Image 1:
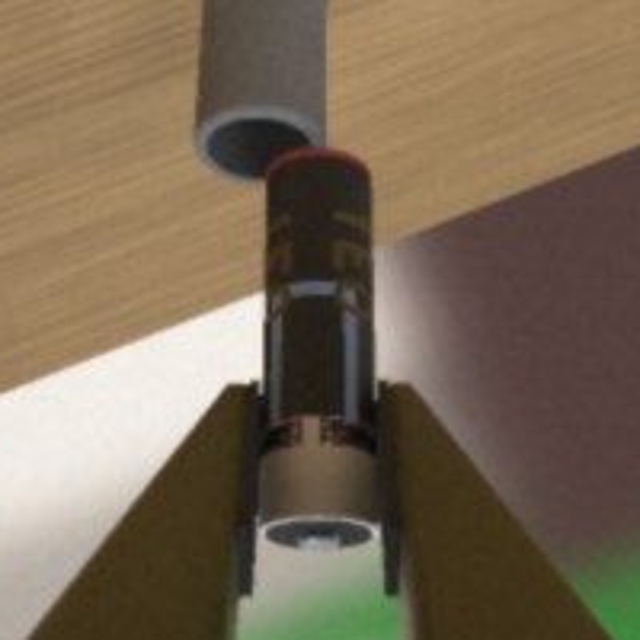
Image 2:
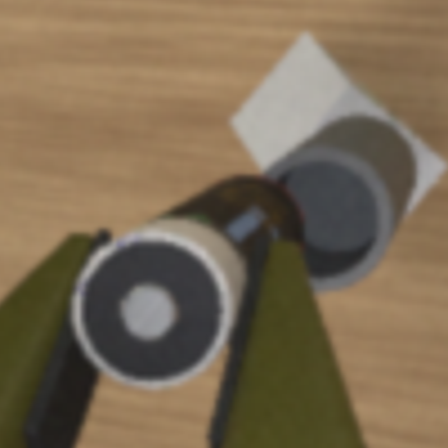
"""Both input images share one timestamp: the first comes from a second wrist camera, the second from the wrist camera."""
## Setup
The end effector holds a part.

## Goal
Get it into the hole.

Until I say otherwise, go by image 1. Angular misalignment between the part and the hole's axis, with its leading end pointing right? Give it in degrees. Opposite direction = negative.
-0.5
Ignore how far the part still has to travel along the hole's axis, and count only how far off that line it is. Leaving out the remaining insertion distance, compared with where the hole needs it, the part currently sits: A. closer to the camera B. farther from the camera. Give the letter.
A
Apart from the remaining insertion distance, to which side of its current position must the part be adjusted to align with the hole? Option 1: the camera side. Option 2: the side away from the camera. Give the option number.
2
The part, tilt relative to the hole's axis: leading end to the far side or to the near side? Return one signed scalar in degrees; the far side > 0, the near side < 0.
-0.6
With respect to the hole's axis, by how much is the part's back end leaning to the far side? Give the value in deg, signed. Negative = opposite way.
0.6
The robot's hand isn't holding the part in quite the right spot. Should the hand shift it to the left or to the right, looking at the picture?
It should shift it to the left.
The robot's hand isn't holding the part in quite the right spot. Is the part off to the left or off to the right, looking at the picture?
It's off to the right.
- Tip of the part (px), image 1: [318, 175]
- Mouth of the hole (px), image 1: [259, 149]
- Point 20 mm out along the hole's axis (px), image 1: [255, 277]
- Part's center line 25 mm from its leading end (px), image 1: [318, 342]
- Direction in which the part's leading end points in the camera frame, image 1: [0.00, -0.91, 0.41]
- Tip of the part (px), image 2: [247, 232]
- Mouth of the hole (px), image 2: [320, 219]
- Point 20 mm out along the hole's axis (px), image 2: [298, 245]
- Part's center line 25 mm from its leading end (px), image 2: [206, 265]
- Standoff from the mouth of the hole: 4.9 mm
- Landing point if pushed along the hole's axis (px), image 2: [253, 226]
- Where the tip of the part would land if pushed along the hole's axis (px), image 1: [319, 145]
